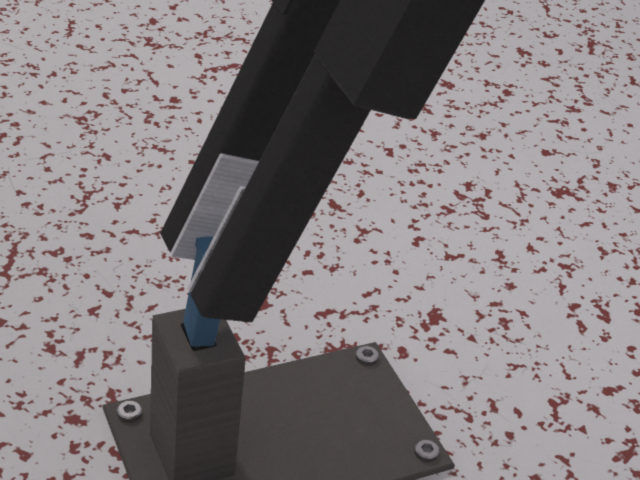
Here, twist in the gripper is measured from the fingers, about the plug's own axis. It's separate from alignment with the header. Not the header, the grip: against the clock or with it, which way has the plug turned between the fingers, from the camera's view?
with

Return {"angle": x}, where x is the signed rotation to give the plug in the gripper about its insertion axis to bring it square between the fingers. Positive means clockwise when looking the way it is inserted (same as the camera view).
{"angle": -7}

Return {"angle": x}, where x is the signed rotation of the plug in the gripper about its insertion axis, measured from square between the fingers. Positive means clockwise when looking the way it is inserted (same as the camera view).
{"angle": 7}

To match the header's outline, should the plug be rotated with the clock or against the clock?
against

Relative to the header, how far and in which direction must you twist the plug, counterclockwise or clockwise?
Twist it 7° counterclockwise.

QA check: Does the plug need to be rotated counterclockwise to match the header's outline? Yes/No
Yes

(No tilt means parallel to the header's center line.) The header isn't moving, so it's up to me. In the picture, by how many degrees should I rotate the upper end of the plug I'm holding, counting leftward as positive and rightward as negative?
6°

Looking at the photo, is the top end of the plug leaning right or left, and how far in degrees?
Right, 6°
